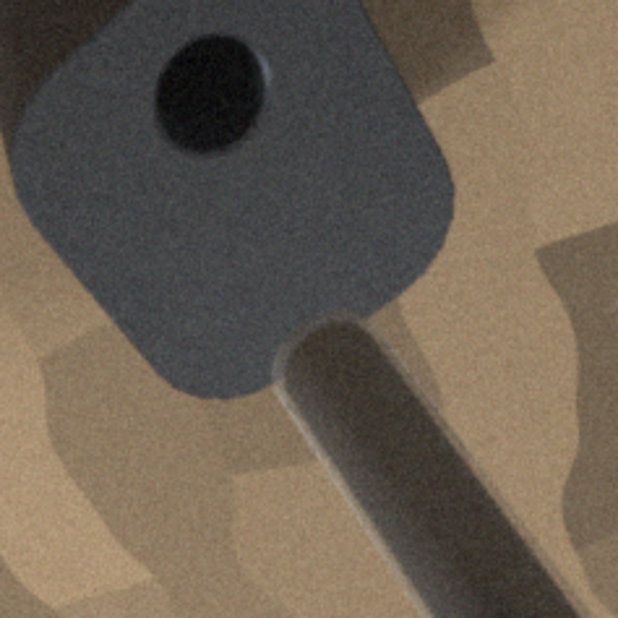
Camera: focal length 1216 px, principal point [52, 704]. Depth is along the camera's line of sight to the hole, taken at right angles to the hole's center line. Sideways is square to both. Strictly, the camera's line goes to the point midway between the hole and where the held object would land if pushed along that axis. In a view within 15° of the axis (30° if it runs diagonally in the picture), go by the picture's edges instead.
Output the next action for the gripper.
Swing the grasped sample tube's tail end 4.4° to the left and 14.5° toward the viewer, pivoting on its leading end. Move the grasped sample tube 2.8 mm to the right and 3.9 mm toward the viewer. Then slide it straight in.
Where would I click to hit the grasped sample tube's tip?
[320, 352]
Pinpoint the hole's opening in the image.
[212, 97]
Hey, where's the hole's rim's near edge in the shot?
[185, 49]
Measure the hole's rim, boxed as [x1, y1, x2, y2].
[157, 37, 266, 154]
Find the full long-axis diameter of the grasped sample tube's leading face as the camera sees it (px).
107 px
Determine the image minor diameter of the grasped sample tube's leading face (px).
66 px
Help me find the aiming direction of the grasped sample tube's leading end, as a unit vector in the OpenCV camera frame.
[-0.32, -0.78, 0.54]
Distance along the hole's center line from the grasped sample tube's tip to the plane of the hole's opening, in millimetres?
45.8 mm
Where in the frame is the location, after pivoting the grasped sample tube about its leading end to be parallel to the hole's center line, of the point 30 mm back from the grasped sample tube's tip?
[442, 578]
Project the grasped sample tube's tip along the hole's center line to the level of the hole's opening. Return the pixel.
[206, 143]
